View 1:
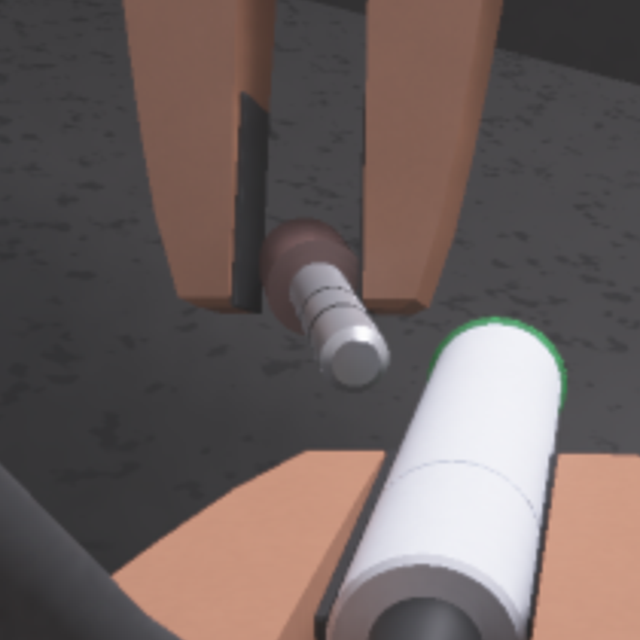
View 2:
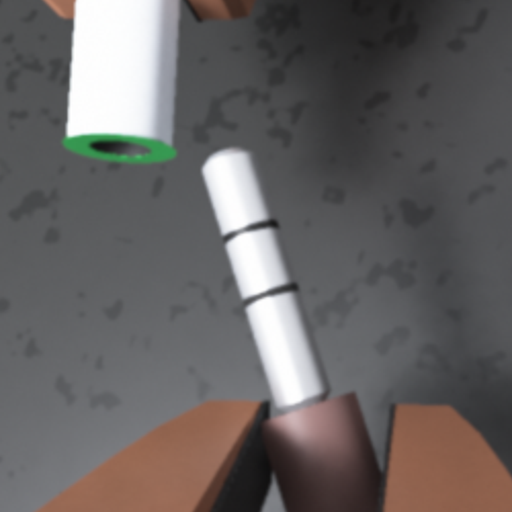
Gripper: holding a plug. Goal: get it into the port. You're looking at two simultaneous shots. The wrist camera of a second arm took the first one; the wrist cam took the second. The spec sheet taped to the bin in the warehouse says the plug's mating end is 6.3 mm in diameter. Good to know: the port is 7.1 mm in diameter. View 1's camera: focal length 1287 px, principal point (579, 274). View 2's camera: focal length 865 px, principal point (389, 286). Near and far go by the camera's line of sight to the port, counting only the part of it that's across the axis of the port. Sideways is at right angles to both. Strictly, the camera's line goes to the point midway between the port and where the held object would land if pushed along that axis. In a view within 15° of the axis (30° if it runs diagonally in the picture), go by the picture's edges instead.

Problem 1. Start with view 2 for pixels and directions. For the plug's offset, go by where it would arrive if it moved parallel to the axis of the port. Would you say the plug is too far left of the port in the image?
No
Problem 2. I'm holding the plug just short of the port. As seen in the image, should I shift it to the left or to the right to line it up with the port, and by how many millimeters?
To the left, 12.0 mm
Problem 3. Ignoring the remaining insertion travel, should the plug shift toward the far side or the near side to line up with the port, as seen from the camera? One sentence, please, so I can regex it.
It should shift toward the far side.
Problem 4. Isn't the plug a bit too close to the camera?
Yes
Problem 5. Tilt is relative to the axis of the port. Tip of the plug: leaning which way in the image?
Left
